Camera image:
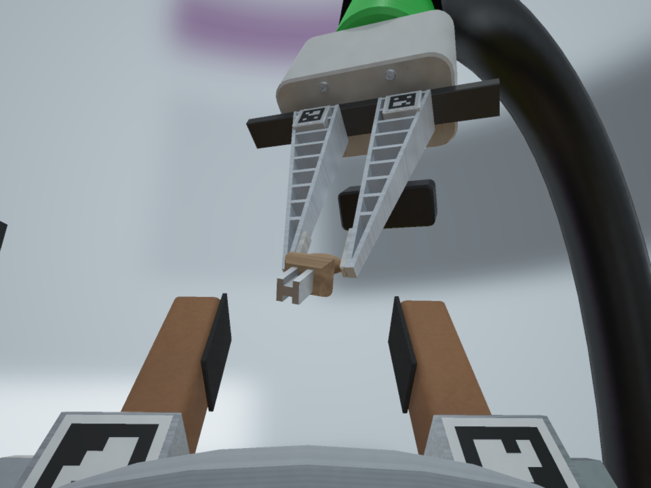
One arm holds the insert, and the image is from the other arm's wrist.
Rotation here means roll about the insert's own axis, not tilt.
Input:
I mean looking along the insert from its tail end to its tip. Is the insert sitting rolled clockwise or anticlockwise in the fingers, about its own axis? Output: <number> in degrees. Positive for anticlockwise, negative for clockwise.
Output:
11
